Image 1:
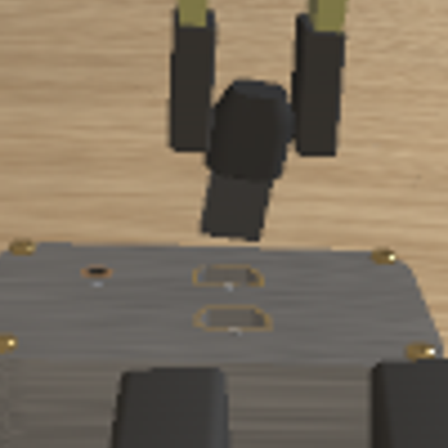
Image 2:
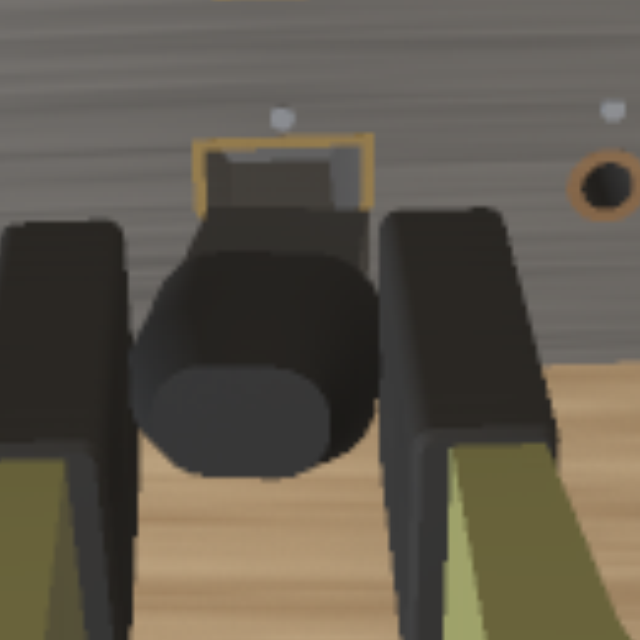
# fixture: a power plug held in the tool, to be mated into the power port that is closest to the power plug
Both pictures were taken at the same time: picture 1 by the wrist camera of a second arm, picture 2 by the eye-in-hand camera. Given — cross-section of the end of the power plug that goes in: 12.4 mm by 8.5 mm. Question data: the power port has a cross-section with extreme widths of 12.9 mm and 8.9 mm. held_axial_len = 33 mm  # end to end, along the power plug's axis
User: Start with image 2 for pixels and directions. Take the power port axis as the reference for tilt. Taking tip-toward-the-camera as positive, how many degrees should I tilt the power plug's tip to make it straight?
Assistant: 13 degrees

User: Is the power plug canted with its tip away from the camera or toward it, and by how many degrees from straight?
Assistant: Tip away from the camera, 13°

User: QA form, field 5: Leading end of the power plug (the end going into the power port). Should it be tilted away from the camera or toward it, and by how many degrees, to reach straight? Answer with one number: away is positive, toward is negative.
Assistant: -13°

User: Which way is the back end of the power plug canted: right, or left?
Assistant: It's canted left.
